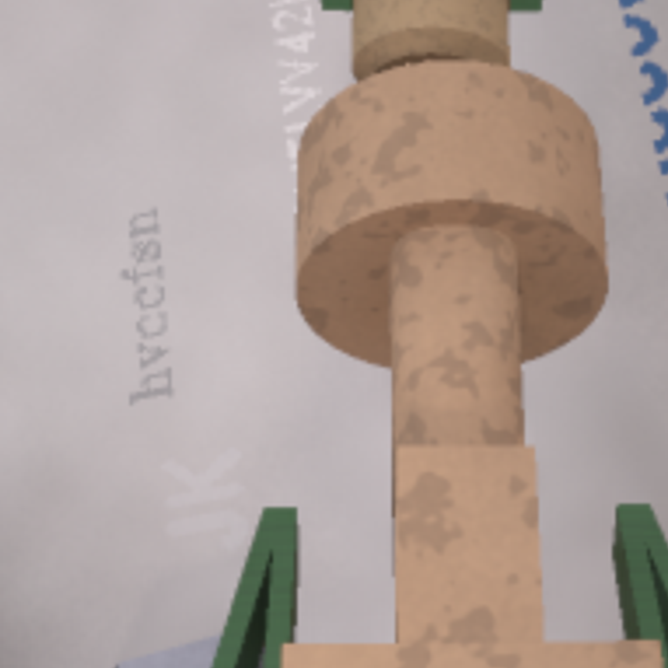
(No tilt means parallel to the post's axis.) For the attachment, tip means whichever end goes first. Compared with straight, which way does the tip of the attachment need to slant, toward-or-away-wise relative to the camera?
Toward the camera
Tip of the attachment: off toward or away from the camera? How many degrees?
Away, 10°
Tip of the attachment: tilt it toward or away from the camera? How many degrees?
Toward, 10°
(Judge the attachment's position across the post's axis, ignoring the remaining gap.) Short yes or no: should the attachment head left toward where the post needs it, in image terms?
Yes
